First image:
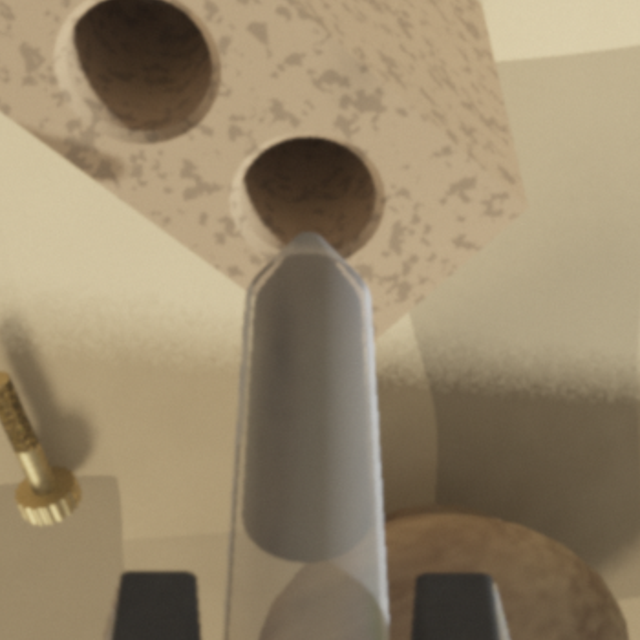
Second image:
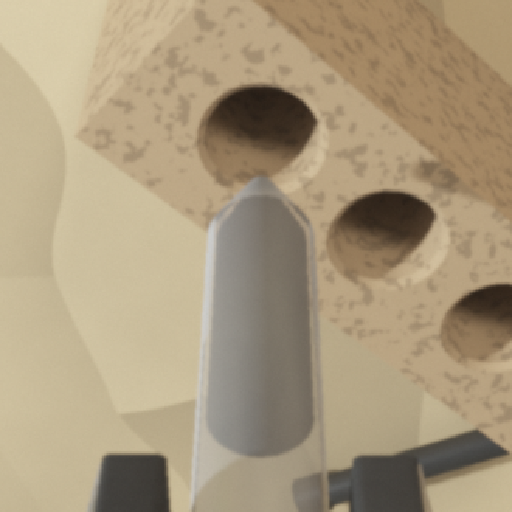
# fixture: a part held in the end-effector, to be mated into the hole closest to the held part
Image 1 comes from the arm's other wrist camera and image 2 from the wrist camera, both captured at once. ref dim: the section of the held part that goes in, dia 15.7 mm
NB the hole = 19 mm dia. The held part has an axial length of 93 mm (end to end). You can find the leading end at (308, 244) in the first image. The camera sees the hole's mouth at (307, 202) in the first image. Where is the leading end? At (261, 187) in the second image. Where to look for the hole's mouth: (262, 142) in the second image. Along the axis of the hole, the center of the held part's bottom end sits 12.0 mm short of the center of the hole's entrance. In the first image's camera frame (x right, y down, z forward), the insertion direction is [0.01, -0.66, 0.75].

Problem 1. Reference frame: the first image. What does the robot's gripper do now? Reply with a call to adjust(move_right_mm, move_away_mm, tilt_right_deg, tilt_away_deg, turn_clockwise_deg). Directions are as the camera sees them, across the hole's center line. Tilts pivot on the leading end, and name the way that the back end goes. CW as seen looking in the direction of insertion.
adjust(-0.1, 0.8, 0, 0, 0)
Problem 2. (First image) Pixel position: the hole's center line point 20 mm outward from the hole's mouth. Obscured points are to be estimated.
(307, 284)
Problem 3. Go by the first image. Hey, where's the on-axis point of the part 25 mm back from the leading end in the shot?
(307, 360)
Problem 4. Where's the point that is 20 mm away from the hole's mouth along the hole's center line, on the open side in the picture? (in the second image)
(261, 211)
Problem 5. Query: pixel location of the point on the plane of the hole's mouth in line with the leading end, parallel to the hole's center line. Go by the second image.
(262, 146)
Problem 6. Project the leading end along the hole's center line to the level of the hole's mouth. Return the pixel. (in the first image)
(308, 197)
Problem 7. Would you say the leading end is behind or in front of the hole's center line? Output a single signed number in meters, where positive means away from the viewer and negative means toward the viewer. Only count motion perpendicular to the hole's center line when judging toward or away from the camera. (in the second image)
0.0008
